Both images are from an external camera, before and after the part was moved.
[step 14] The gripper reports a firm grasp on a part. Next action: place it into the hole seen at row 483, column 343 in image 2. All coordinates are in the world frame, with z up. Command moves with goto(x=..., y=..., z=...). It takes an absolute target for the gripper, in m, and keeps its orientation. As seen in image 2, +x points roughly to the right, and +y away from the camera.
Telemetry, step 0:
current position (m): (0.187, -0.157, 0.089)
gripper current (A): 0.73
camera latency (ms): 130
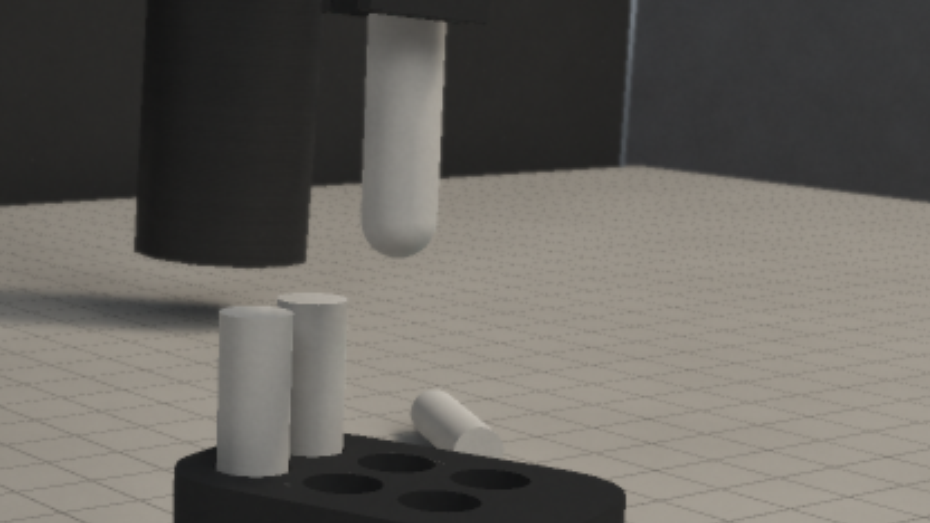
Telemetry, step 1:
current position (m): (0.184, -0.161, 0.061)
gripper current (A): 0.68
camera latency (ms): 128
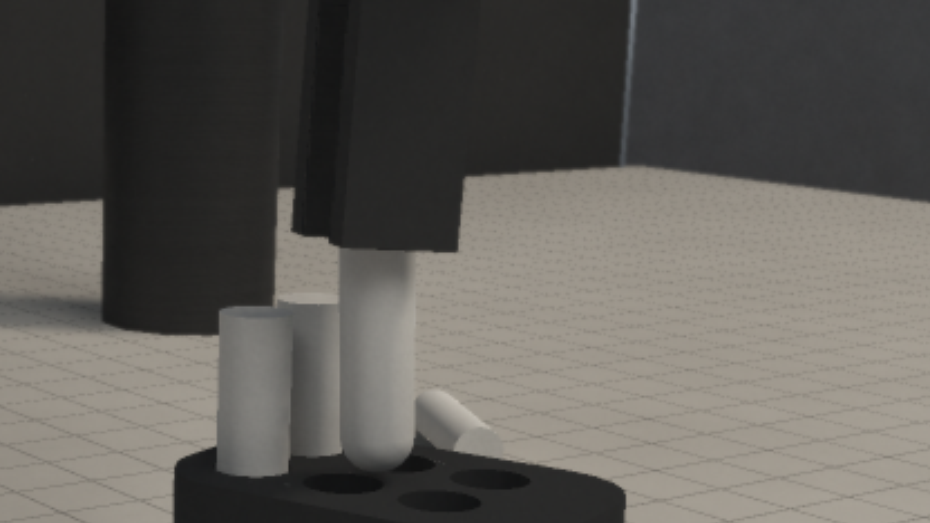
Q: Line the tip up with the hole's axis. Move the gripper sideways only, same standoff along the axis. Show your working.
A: Now at (0.184, -0.161, 0.061)
Move by (-0.004, -0.002, 0.000)
x: 0.184 - 0.004 = 0.180
y: -0.161 - 0.002 = -0.163
z: 0.061 + 0.000 = 0.061
Answer: goto(x=0.180, y=-0.163, z=0.061)
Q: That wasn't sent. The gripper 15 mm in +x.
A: goto(x=0.199, y=-0.161, z=0.061)
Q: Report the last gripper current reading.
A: 0.68 A
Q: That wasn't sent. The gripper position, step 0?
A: (0.187, -0.157, 0.089)
